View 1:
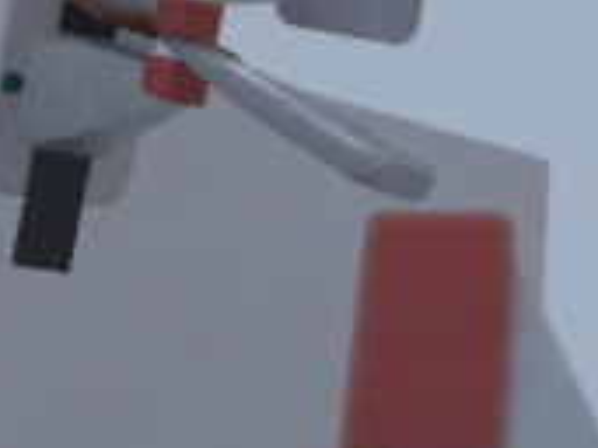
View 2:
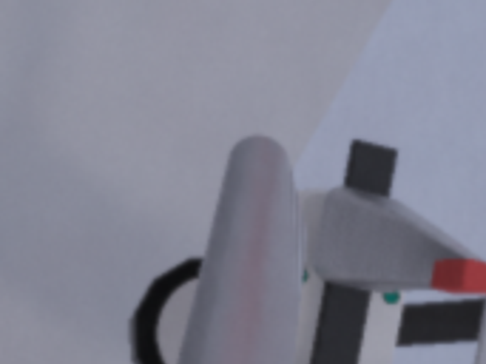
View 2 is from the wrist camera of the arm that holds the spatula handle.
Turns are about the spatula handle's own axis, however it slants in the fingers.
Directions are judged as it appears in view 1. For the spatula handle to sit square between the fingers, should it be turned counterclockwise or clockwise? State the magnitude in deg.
counterclockwise, 9°
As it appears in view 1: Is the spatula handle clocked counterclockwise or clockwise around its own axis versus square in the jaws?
clockwise
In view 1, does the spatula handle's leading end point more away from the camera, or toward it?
toward
